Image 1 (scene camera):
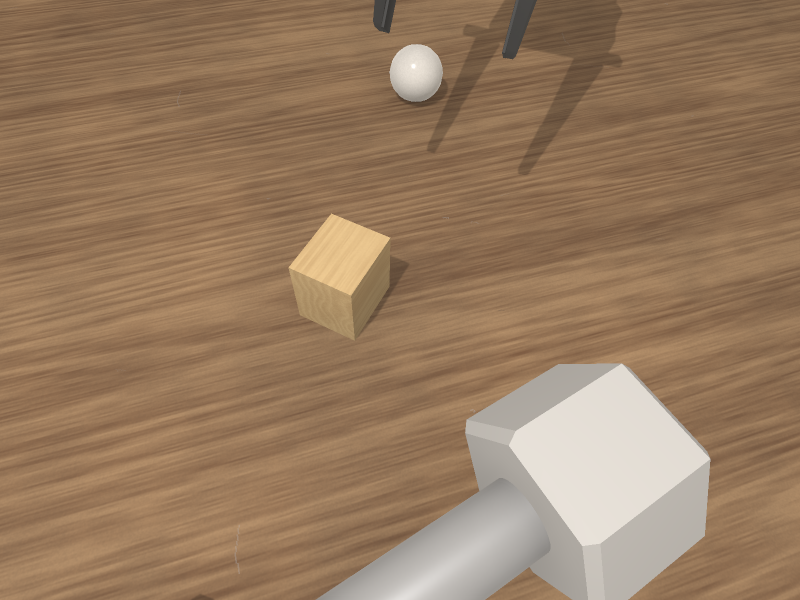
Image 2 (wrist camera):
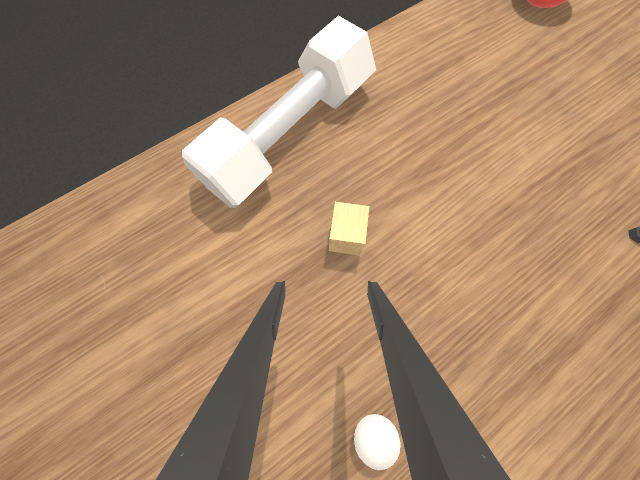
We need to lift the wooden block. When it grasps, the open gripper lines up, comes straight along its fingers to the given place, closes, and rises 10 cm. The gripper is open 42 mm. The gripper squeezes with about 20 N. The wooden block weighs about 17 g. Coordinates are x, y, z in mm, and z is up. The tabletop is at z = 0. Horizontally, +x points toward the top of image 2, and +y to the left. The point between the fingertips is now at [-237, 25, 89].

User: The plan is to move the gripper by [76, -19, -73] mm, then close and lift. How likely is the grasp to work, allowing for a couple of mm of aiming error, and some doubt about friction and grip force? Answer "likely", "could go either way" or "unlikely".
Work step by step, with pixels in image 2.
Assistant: Open fingertips: [322, 210] and [372, 210]
Their height above the table: 16 mm
Way in: clear.
The fingers overlap it by 26 mm from their tips.
Width at the pads: 28 mm
Once gripped, the pads press on it head-on.
Weight: about 17 g
Center of mass: [348, 229]
The pads can hold that.
Answer: likely

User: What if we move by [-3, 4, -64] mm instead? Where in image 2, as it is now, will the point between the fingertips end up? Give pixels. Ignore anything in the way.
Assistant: [319, 305]

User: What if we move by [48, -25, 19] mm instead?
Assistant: [376, 184]
